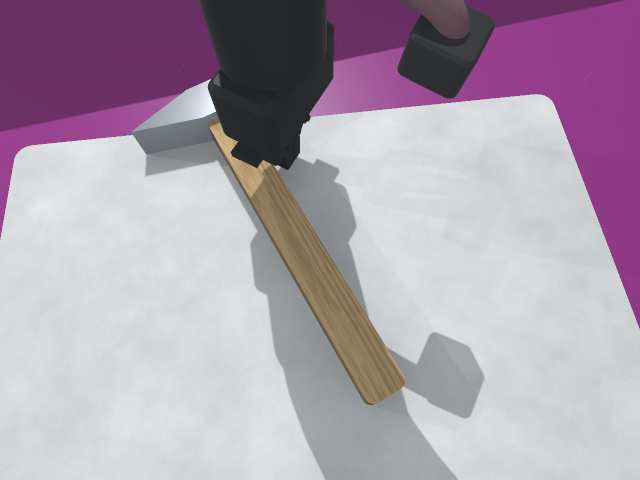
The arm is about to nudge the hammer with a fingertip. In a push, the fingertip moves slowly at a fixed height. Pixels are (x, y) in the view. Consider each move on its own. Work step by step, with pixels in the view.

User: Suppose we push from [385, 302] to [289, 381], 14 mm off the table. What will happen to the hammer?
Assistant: Center of mass: [229, 120]
Looking along the push, its line passes 192 mm left of the center of mass.
Pushing on the left turns it clockwise.
Answer: It slides, and turns clockwise by about 20° (seen from above).

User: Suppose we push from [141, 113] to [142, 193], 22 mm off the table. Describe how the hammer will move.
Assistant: Center of mass: [229, 120]
Looking along the push, its line passes 69 mm right of the center of mass.
Pushing on the right turns it counterclockwise.
Answer: It slides, and turns counterclockwise by about 20° (seen from above).

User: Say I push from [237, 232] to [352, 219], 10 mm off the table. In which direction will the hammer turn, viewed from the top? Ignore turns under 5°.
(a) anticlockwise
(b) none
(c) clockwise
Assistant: Center of mass: [229, 120]
Looking along the push, its line passes 98 mm right of the center of mass.
Pushing on the right turns it counterclockwise.
Answer: a

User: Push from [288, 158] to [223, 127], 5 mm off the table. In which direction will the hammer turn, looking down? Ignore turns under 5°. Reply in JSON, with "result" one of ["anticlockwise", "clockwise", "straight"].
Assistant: Center of mass: [229, 120]
Looking along the push, its line passes 3 mm left of the center of mass.
The fingertip meets that side 59° from head-on, so it slides along it, and the force ends up left of the center of mass.
That turns it clockwise.
Answer: {"result": "clockwise"}

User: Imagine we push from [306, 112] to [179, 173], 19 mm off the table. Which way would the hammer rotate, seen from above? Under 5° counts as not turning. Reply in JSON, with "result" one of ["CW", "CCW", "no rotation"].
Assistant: Center of mass: [229, 120]
Looking along the push, its line passes 28 mm left of the center of mass.
Pushing on the left turns it clockwise.
Answer: {"result": "CW"}

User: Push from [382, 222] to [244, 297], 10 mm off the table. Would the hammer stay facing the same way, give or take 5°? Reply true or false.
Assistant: Center of mass: [229, 120]
Looking along the push, its line passes 137 mm left of the center of mass.
Pushing on the left turns it clockwise.
Answer: false

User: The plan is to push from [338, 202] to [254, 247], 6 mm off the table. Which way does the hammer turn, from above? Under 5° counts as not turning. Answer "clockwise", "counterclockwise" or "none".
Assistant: Center of mass: [229, 120]
Looking along the push, its line passes 105 mm left of the center of mass.
Pushing on the left turns it clockwise.
Answer: clockwise

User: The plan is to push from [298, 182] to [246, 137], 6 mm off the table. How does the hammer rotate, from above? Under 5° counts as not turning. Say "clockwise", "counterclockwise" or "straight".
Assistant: Center of mass: [229, 120]
Looking along the push, its line passes 1 mm right of the center of mass.
The fingertip meets that side 74° from head-on, so it slides along it, and the force ends up left of the center of mass.
That turns it clockwise.
Answer: clockwise
